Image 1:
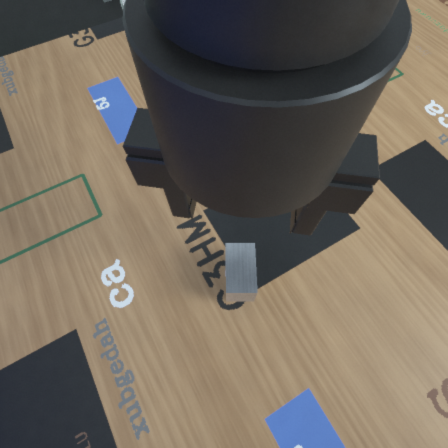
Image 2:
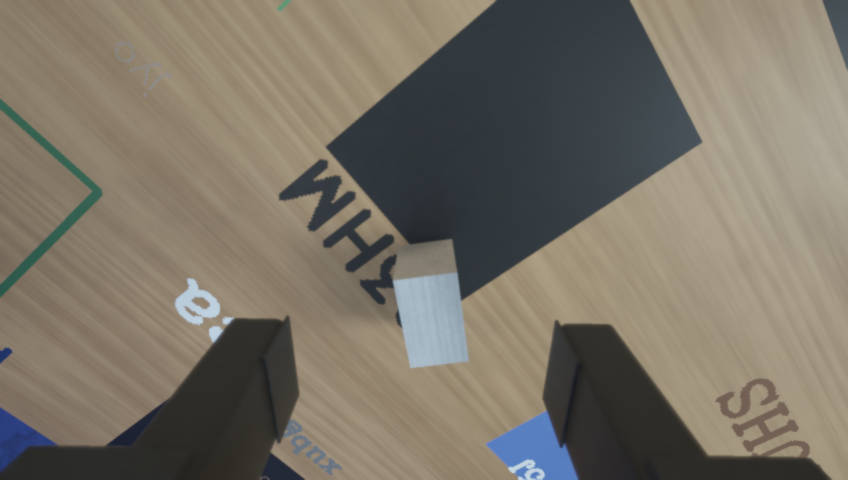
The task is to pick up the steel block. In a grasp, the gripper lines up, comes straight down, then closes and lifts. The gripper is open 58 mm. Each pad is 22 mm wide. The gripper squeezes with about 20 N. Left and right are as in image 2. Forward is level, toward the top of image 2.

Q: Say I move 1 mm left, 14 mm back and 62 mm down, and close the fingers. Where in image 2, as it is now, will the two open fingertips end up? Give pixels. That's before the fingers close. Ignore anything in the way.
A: (345, 280) and (497, 283)

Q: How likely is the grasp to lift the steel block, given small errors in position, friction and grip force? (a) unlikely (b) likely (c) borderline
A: b
